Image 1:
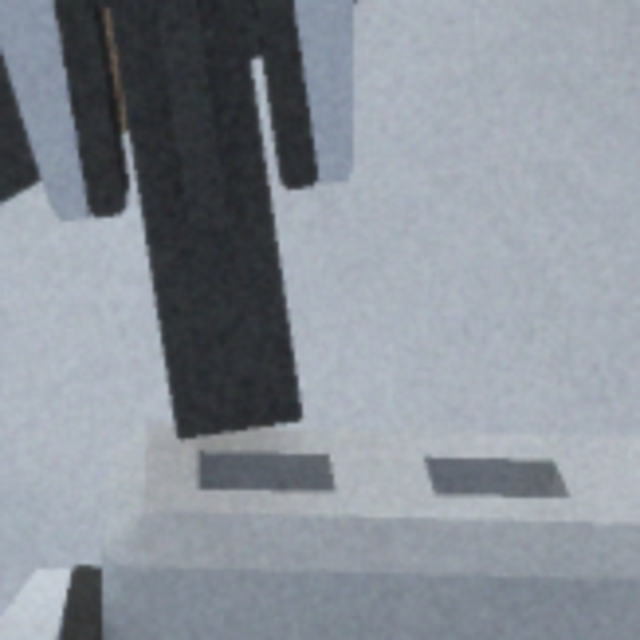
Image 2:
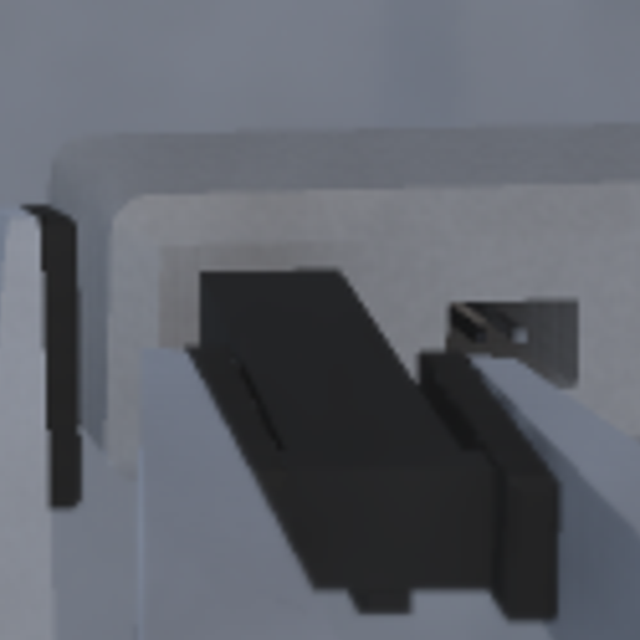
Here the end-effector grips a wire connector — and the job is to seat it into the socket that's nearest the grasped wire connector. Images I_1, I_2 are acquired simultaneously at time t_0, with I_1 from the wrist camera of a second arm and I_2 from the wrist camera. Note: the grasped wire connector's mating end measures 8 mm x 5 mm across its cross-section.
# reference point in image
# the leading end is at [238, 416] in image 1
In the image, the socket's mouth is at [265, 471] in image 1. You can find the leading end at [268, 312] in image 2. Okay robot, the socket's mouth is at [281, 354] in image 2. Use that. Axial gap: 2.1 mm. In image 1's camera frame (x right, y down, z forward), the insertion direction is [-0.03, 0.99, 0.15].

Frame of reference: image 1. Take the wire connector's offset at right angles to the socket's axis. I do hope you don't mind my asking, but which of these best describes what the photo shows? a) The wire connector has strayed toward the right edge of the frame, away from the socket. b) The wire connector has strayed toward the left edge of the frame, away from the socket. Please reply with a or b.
b

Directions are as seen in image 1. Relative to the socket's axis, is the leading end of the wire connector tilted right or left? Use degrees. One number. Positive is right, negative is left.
10

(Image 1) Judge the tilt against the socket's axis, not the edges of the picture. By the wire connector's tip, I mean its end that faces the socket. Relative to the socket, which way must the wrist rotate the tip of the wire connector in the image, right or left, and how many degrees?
Left, 10 degrees

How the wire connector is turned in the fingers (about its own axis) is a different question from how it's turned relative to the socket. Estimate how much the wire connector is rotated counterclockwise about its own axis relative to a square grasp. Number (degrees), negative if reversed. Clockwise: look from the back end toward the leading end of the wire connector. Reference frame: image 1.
2

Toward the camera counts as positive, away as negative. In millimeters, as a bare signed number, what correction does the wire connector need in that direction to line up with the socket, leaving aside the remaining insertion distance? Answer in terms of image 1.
3
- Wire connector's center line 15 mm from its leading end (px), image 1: [204, 189]
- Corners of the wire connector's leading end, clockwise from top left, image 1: [175, 410], [297, 391], [304, 423], [177, 442]
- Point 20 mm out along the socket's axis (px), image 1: [277, 156]
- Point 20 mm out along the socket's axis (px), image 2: [424, 494]
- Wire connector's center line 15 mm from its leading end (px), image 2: [321, 408]
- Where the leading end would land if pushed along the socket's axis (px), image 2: [255, 300]
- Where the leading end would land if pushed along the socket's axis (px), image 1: [237, 448]
